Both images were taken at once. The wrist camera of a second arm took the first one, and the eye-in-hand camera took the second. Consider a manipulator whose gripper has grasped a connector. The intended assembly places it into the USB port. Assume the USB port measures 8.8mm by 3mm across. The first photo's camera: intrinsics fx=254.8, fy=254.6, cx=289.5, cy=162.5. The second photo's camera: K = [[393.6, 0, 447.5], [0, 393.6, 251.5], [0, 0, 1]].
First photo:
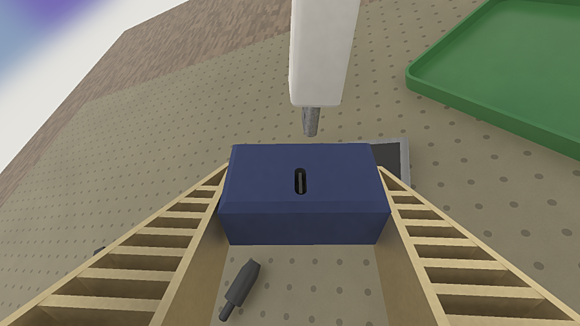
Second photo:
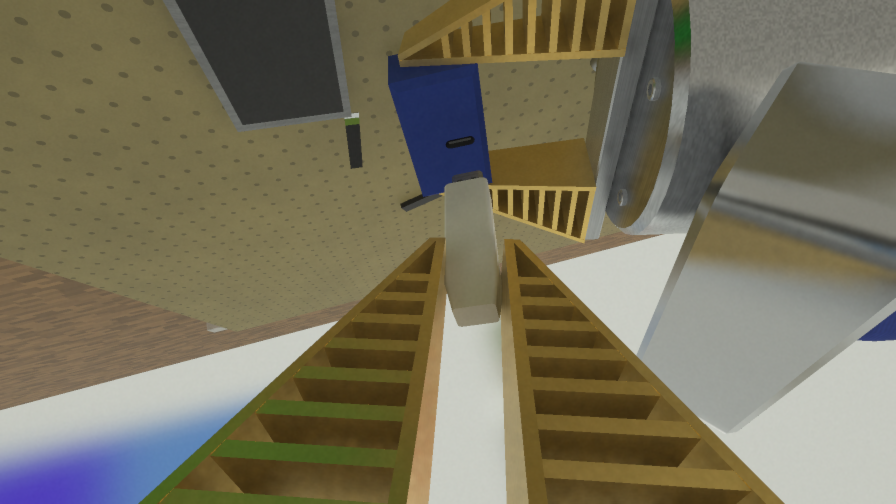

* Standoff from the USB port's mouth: 17.2 mm
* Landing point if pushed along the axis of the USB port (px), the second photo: [459, 138]
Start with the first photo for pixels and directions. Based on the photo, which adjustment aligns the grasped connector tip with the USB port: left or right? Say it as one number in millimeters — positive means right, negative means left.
-1.3
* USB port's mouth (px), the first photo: [300, 180]
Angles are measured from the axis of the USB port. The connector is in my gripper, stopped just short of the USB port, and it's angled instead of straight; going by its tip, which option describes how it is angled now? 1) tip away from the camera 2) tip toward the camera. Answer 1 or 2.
2
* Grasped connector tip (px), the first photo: [308, 125]
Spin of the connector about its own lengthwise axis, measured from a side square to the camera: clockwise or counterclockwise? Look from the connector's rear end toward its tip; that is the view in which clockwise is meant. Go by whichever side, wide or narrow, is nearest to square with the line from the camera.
Counterclockwise
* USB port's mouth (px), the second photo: [460, 142]
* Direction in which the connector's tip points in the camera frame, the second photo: [-0.01, -0.74, 0.68]
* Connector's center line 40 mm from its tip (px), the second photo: [475, 298]
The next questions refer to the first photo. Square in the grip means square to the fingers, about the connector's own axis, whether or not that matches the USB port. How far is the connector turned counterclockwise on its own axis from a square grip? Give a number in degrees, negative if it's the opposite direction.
12
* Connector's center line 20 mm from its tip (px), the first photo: [321, 12]
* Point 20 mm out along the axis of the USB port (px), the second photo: [469, 186]
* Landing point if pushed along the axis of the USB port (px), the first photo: [305, 180]
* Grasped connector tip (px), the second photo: [467, 175]
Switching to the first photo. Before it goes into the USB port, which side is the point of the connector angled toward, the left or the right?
It's angled toward the left.
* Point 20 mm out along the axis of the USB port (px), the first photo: [302, 114]
